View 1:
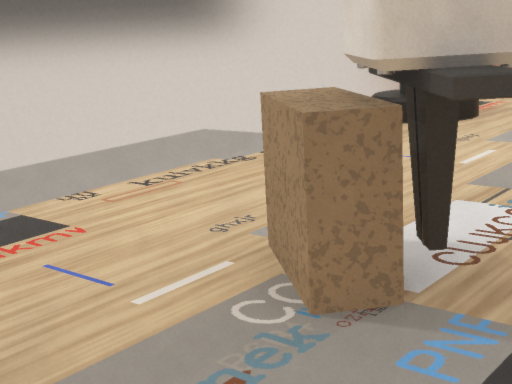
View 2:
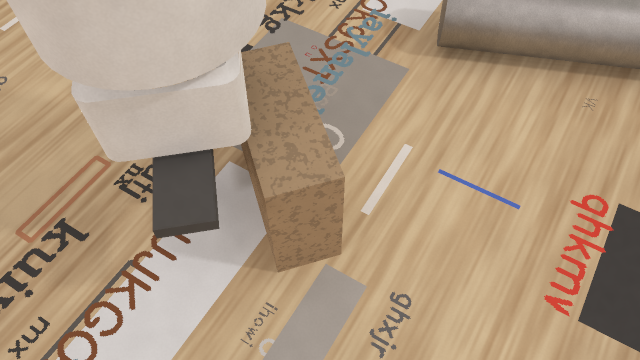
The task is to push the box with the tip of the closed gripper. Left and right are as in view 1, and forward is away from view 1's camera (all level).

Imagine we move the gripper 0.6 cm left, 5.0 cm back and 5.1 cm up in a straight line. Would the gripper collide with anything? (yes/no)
no
